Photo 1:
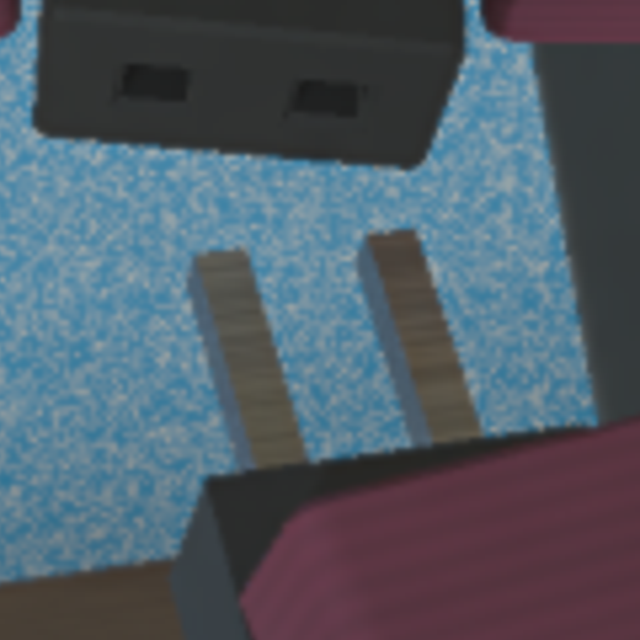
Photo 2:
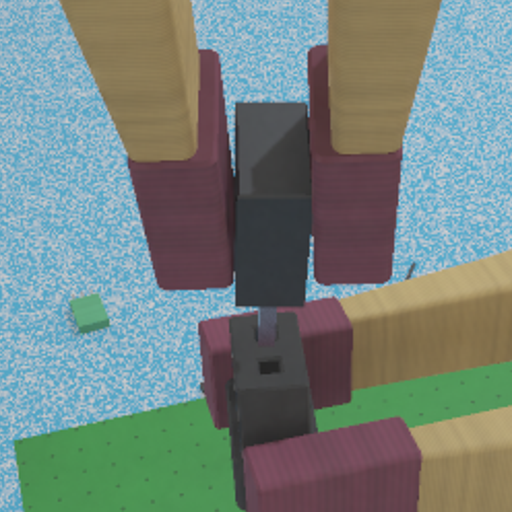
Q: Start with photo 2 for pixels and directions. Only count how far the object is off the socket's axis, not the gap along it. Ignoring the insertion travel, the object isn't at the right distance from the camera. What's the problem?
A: It's too close to the camera.

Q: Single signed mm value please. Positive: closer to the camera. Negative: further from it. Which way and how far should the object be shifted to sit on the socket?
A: -2.7

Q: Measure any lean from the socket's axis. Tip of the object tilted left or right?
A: Left

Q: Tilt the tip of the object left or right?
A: Right

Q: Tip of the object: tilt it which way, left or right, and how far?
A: 4° to the right

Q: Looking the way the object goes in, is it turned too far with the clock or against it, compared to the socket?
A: With it

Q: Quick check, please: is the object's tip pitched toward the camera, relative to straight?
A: No
